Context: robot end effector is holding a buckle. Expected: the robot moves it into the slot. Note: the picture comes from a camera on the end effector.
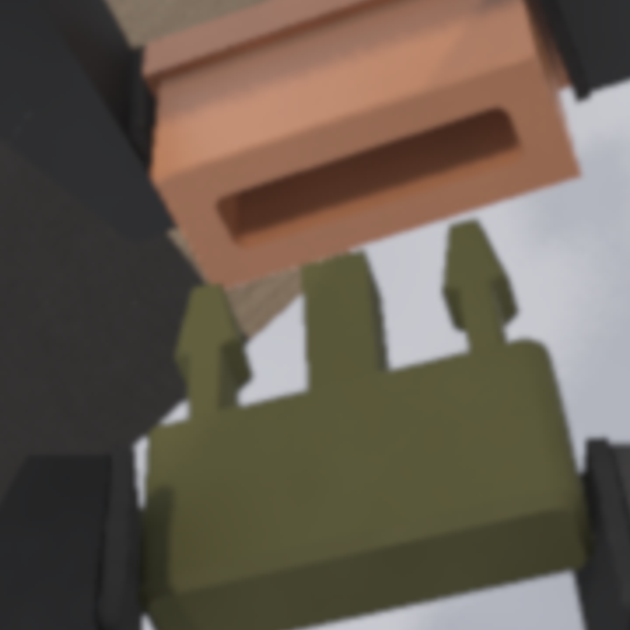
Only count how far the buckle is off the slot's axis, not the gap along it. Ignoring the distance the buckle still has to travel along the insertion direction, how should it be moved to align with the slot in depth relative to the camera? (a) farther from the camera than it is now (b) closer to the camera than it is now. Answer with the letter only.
a

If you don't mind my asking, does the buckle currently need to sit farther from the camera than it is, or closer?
farther

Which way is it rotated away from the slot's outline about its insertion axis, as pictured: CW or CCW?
CW

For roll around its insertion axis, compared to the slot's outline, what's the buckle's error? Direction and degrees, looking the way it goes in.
Clockwise 5°

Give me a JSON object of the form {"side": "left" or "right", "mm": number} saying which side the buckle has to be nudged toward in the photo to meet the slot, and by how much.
{"side": "right", "mm": 3}

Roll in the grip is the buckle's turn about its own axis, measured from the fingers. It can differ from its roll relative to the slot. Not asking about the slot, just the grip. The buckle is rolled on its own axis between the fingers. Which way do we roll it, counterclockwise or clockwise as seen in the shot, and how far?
Clockwise, 16°

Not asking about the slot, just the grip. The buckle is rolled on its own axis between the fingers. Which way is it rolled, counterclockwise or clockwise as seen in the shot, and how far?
Counterclockwise, 16°

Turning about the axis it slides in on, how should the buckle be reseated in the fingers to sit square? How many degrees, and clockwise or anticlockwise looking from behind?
16 degrees clockwise
